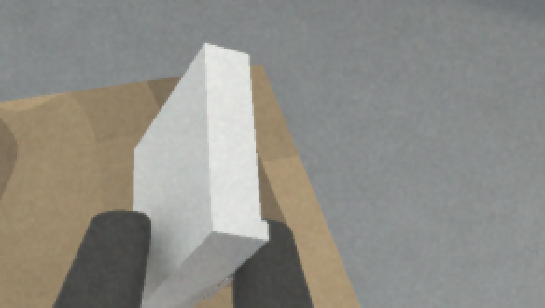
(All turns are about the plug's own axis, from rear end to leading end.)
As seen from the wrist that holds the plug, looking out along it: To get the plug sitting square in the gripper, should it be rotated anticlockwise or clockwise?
Anticlockwise

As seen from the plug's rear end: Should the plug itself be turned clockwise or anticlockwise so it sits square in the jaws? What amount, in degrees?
21 degrees anticlockwise

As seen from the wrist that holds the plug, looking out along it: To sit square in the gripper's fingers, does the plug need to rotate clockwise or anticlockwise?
Anticlockwise
